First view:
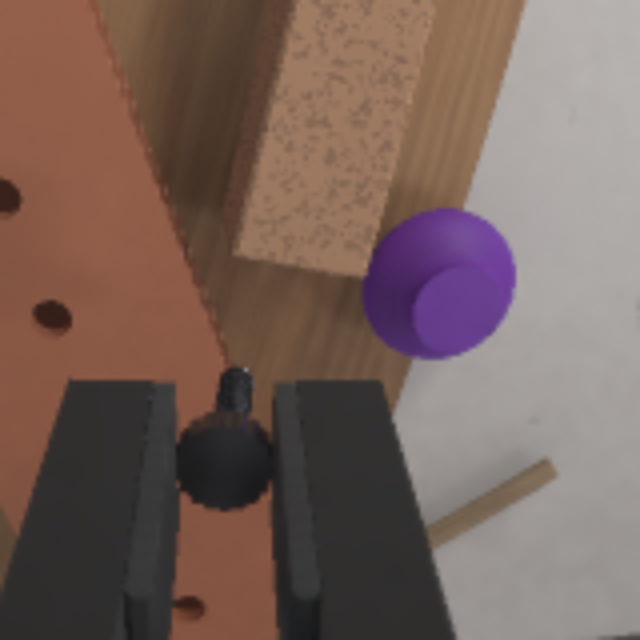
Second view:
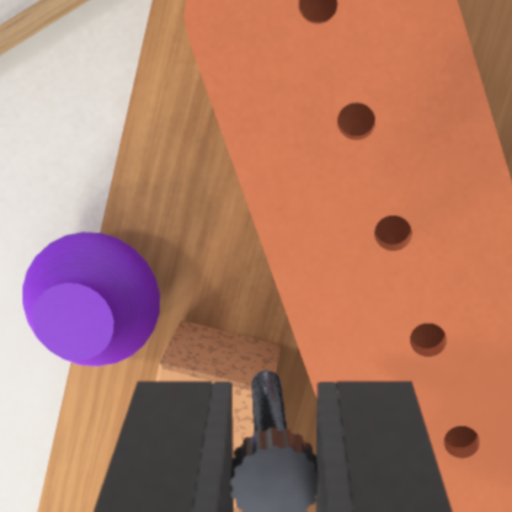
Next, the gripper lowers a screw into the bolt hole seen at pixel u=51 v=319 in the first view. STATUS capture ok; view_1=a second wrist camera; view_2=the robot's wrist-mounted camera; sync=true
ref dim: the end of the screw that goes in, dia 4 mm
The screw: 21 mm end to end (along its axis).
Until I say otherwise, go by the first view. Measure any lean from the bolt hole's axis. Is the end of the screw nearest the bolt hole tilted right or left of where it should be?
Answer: right

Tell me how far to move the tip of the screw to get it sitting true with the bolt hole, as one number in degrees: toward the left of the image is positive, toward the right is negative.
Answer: 9°

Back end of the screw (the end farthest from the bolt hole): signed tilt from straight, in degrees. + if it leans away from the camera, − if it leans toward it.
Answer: -3°

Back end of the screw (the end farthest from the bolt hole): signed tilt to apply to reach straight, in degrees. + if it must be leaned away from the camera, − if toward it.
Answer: 3°

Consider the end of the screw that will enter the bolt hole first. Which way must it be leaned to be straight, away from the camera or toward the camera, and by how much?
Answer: Toward the camera, 3°

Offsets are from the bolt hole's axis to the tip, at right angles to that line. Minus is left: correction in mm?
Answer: -21.9 mm
